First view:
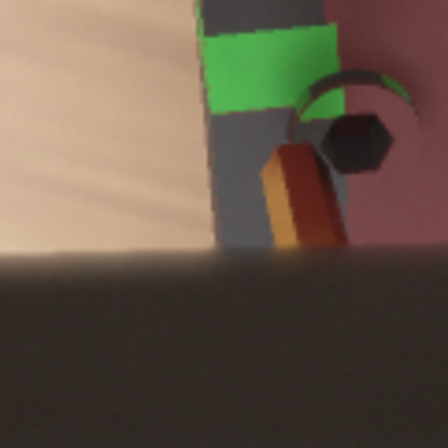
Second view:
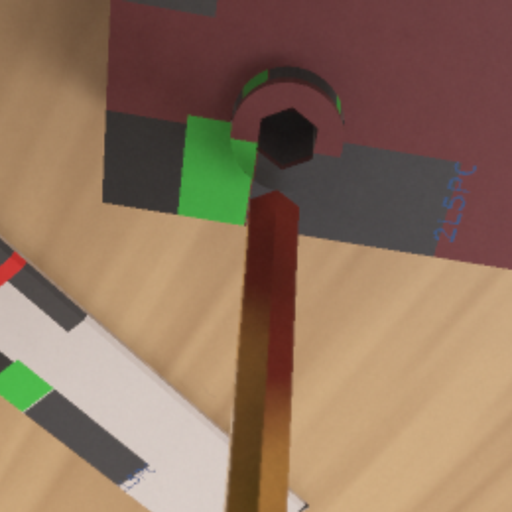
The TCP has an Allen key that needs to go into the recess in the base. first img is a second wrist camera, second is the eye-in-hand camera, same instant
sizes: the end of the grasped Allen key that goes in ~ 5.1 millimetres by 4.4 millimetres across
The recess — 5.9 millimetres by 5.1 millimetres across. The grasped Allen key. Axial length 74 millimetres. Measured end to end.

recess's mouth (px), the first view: (356, 143)
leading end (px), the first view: (294, 168)
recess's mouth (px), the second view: (287, 139)
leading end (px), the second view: (272, 213)
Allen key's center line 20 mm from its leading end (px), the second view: (264, 357)
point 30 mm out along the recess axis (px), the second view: (275, 359)
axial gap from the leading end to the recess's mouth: 3.5 mm
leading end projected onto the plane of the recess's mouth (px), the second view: (274, 191)
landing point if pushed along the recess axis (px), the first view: (289, 146)
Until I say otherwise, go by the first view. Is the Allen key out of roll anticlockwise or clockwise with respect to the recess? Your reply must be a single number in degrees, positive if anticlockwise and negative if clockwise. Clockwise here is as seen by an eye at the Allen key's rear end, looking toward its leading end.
0.0
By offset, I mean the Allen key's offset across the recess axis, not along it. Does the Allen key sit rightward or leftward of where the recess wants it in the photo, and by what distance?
Leftward, 5.0 mm
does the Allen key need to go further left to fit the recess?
no
